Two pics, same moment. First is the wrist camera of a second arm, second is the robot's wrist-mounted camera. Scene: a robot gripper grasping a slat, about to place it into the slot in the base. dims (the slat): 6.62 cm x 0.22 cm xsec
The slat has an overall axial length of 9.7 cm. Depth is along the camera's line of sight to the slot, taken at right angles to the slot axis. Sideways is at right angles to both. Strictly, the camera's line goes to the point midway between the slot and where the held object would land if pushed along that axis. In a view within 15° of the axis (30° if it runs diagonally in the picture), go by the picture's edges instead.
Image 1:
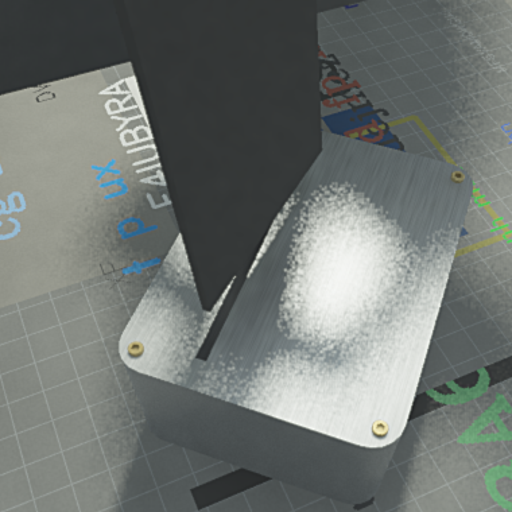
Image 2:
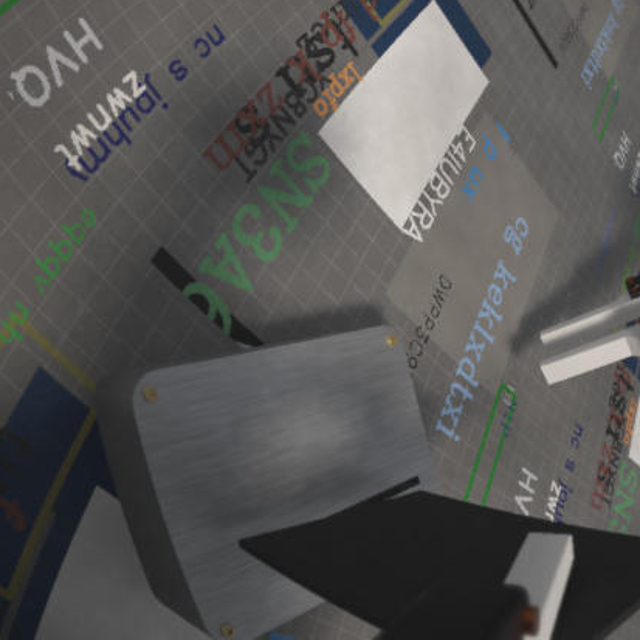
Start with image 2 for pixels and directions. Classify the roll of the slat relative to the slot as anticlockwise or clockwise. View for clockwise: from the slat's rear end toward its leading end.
Clockwise
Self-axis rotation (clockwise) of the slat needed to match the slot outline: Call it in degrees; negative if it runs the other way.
-7
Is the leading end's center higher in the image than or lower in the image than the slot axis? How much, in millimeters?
Lower, 1.4 mm
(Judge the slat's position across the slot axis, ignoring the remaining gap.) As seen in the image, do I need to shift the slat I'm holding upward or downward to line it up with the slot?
upward
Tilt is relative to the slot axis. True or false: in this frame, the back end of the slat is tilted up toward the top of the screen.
False
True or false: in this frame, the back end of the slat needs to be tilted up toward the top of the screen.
True
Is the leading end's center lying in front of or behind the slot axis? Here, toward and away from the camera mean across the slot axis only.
In front
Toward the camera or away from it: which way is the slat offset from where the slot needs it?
Toward
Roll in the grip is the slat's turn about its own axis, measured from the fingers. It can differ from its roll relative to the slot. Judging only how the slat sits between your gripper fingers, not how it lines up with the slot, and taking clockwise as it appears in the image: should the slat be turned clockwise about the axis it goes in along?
No
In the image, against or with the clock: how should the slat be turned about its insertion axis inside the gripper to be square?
against the clock
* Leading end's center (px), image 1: x=267, y=223
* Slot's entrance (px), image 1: x=248, y=260
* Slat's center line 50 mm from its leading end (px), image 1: x=243, y=44
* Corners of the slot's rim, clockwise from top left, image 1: x=284, y=176, x=293, y=179, x=206, y=361, x=194, y=357
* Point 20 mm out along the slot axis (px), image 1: x=246, y=209
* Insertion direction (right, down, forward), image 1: [-0.01, 0.50, 0.87]
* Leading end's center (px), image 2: x=337, y=517
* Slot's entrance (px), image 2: x=344, y=514
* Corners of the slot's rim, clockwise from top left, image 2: x=254, y=548, x=417, y=475, x=420, y=483, x=258, y=558
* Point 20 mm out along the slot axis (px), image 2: x=386, y=521
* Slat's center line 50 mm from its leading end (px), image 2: x=461, y=562
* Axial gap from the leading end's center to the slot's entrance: 7.9 mm
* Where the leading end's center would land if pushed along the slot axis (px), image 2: x=322, y=514
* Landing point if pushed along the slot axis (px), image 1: x=267, y=242
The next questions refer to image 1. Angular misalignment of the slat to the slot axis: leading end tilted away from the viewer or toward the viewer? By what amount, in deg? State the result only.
Toward, 5°
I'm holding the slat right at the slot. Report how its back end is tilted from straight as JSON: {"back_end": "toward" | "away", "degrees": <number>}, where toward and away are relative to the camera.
{"back_end": "away", "degrees": 5}
